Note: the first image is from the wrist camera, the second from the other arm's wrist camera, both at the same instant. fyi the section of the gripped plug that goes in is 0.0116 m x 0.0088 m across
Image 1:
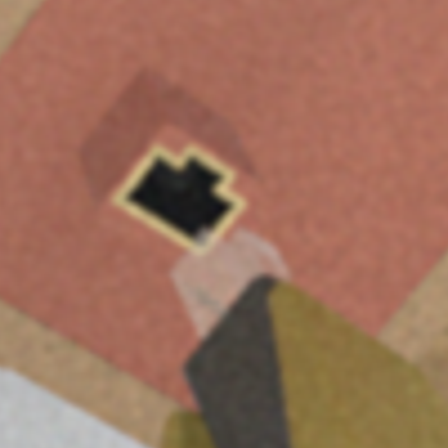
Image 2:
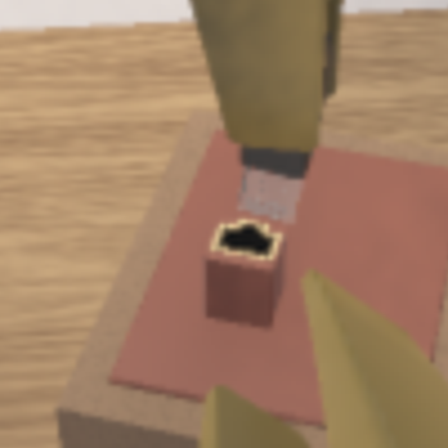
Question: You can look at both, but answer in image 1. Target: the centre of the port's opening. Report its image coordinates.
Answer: (179, 201)
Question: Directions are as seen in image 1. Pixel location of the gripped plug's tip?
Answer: (226, 271)
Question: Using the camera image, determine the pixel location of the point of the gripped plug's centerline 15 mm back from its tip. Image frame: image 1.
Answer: (264, 344)
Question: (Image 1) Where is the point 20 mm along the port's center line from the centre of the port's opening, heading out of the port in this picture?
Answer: (210, 282)
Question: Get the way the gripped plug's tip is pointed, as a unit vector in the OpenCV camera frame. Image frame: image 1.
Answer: [-0.24, -0.42, 0.87]
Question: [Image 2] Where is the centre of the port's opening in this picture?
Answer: (246, 241)
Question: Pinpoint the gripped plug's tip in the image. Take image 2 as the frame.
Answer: (268, 206)
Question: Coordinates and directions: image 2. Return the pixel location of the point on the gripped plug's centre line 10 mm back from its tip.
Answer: (274, 170)
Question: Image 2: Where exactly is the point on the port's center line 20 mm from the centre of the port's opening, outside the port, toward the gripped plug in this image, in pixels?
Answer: (248, 171)
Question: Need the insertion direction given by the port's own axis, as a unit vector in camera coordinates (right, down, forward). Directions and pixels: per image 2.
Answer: [-0.01, 0.78, 0.62]
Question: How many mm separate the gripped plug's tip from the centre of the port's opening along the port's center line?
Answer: 11.8 mm
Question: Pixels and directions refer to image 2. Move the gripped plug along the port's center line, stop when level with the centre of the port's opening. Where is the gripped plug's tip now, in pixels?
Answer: (266, 247)
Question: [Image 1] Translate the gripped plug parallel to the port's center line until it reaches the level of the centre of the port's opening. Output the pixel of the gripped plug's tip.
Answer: (207, 224)
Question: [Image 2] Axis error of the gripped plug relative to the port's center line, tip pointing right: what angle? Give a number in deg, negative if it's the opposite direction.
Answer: -6
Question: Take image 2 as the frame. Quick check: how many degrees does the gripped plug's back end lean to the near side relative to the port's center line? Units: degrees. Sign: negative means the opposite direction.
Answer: 1
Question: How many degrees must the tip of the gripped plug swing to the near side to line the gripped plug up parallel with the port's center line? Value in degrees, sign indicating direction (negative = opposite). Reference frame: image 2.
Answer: 1
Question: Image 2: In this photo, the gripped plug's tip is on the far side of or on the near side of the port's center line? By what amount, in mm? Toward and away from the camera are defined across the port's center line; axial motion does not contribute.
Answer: 1.6 mm to the near side
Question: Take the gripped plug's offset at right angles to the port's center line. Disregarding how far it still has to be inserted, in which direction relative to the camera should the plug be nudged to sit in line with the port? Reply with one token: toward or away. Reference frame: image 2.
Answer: away
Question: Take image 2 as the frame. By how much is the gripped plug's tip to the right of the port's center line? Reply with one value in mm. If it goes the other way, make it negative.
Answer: 4.5
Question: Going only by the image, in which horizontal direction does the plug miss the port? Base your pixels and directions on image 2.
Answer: Rightward
